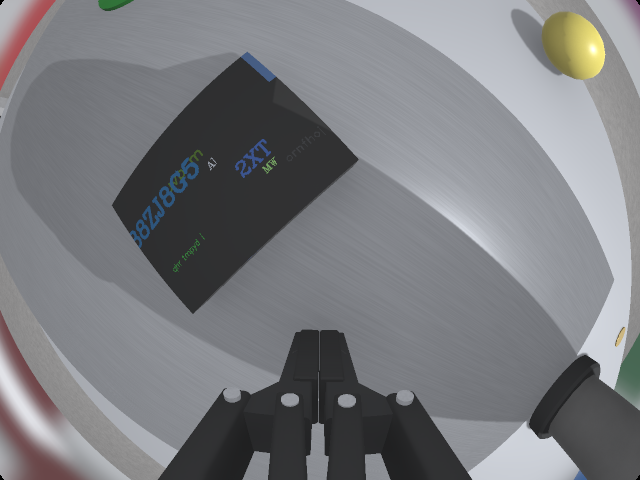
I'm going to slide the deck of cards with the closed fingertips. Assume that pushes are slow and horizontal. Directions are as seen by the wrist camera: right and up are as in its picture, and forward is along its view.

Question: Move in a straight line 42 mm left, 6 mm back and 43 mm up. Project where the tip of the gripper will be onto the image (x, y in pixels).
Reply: (210, 248)

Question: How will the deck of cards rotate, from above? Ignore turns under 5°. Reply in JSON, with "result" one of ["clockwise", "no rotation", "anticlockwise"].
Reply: {"result": "clockwise"}
